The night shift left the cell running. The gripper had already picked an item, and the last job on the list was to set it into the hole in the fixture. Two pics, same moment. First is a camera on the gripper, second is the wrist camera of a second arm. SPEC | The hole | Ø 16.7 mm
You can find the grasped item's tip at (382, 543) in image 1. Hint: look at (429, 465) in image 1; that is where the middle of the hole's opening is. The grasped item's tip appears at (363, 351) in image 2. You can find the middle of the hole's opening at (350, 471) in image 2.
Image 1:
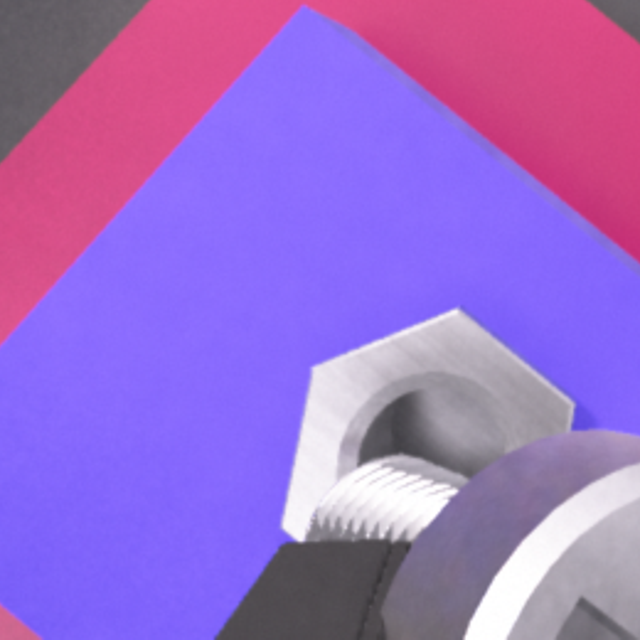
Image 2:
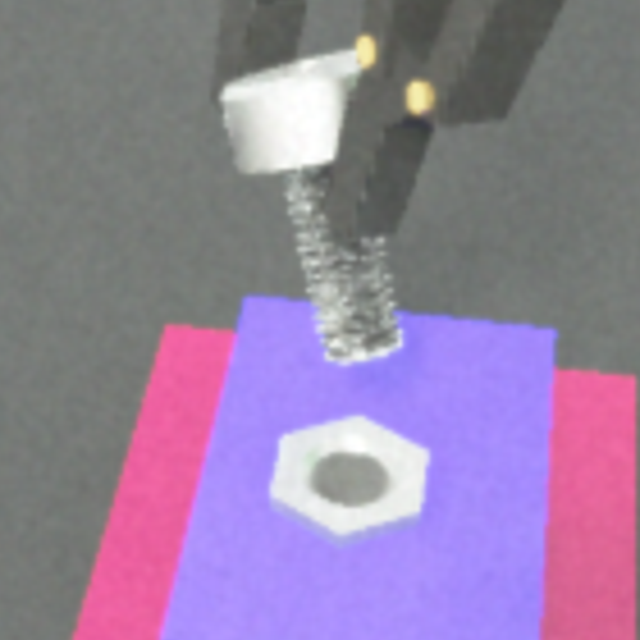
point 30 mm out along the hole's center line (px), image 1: (386, 530)
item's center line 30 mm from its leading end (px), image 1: (523, 624)
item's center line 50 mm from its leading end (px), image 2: (304, 80)
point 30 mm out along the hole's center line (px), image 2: (359, 357)
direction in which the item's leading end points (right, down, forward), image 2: [0.22, 0.89, 0.41]
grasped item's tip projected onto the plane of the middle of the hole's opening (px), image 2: (354, 470)
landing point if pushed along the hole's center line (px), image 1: (428, 474)
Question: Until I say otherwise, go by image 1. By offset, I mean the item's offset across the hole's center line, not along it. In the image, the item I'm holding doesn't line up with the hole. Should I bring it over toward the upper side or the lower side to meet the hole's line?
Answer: upper
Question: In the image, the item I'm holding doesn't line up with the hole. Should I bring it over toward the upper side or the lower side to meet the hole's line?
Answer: upper
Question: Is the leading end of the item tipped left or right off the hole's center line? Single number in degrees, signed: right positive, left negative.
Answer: -29
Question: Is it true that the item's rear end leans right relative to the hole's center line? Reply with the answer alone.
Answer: yes
